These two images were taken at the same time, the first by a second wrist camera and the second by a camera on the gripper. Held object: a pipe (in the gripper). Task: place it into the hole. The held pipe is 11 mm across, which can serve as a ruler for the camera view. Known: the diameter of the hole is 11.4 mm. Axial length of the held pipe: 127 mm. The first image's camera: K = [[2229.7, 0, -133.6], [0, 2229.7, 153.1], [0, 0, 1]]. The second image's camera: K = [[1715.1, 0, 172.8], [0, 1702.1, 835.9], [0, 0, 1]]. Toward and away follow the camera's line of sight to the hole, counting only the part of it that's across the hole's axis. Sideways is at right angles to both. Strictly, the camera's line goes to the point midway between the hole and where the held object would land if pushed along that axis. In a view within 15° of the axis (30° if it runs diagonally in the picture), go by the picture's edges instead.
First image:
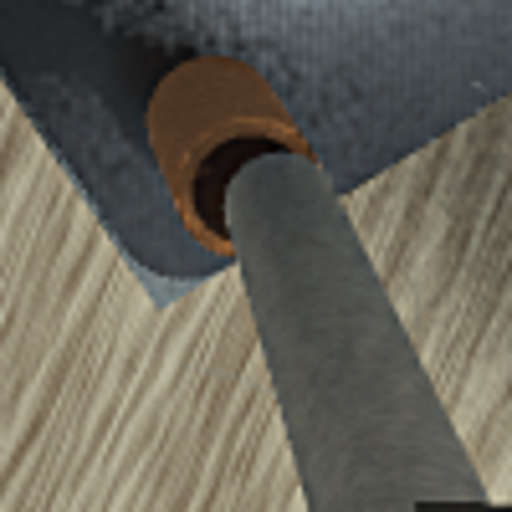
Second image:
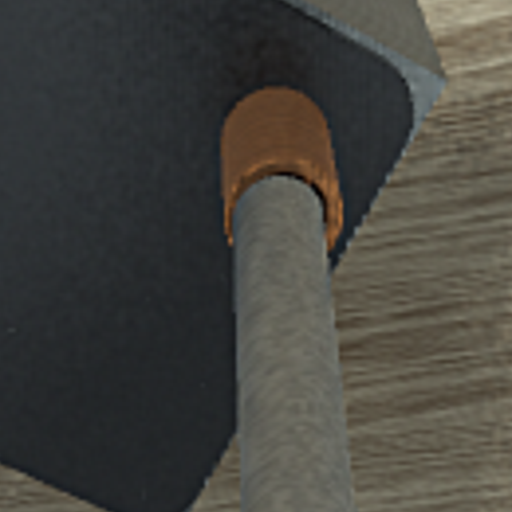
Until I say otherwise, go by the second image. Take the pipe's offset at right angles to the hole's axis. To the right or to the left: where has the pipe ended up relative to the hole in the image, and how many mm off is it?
To the left, 1 mm
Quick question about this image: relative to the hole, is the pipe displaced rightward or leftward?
It's displaced leftward.
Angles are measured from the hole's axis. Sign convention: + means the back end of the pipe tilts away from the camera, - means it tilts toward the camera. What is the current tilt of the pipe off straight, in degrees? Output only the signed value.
+4
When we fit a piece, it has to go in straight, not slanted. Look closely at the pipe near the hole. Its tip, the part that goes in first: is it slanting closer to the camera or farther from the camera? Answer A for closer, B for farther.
A
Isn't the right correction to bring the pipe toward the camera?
No
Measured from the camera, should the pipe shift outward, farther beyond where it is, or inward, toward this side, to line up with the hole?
Outward
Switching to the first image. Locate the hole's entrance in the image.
(248, 189)
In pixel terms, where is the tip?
(280, 206)
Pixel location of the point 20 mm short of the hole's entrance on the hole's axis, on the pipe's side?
(281, 252)
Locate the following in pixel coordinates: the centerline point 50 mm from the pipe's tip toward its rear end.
(345, 373)
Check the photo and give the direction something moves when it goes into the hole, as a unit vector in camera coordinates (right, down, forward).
[0.02, -0.27, 0.96]
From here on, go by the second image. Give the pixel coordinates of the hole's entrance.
(283, 218)
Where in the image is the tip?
(277, 219)
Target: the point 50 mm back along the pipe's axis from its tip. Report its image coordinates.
(293, 446)
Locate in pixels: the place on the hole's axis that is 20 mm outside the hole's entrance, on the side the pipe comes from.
(291, 283)
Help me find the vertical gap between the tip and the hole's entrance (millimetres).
6 mm
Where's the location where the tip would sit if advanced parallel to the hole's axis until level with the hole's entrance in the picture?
(275, 202)
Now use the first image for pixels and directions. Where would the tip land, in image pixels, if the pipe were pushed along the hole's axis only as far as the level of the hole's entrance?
(271, 190)
